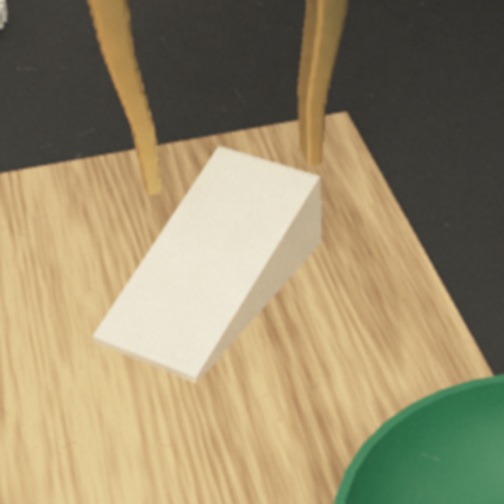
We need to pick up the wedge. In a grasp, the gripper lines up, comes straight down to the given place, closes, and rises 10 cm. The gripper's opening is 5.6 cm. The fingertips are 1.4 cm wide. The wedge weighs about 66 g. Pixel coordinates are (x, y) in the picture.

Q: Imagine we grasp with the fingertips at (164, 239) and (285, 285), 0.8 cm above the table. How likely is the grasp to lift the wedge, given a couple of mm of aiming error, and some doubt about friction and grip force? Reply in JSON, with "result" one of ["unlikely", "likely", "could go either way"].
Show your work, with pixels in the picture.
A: Way in: clear.
The fingers overlap it by 1.5 cm from their tips.
Width at the pads: 4.5 cm
Once gripped, the pads press on it head-on.
Weight: about 66 g
Center of mass: (227, 250), 0.3 cm horizontally from the middle of where it's gripped
The pads can hold that.
Answer: {"result": "likely"}
